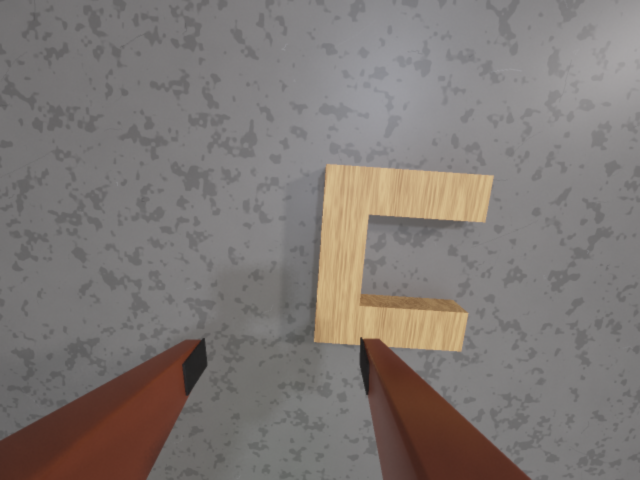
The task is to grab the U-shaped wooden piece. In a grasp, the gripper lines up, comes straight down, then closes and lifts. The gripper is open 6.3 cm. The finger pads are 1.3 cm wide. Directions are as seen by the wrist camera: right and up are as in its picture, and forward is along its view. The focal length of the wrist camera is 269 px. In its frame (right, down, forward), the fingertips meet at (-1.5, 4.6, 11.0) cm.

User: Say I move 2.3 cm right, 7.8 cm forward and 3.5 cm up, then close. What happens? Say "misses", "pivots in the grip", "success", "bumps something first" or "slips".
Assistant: success
